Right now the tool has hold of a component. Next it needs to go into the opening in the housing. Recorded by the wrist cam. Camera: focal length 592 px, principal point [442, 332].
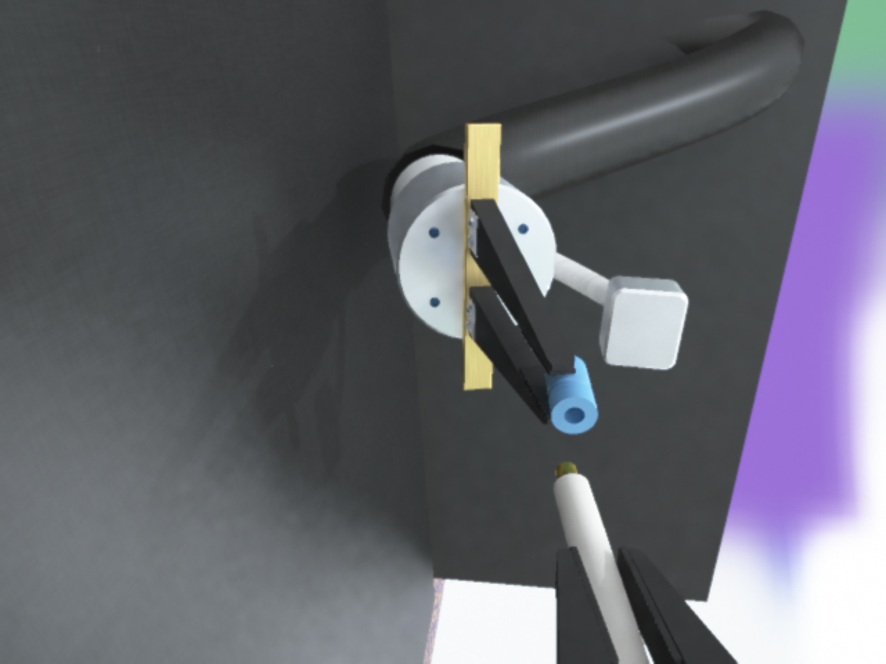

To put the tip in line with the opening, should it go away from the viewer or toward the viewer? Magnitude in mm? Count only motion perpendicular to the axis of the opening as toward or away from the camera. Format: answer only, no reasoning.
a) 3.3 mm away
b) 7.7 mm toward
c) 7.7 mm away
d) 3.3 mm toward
b

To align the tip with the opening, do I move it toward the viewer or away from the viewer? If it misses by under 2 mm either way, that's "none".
Toward

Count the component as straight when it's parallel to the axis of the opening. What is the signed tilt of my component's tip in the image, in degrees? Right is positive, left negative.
-5°

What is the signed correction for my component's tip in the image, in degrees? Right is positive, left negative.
5°

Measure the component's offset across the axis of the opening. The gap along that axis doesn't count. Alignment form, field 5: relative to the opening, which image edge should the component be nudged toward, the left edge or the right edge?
Right edge

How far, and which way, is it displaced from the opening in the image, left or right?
5.0 mm left

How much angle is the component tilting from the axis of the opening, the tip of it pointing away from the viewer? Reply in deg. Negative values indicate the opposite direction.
1
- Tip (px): [565, 469]
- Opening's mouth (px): [574, 415]
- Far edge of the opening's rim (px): [575, 423]
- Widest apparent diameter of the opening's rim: 21 px
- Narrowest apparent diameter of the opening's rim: 16 px
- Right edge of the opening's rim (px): [584, 414]
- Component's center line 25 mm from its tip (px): [587, 542]
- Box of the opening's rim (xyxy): [564, 407, 584, 423]
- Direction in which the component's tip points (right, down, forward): [-0.02, -0.46, 0.89]
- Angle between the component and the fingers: 11°
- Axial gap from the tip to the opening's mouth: 12.2 mm
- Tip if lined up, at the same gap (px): [580, 444]
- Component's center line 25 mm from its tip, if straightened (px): [577, 545]
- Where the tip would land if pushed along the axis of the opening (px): [560, 439]
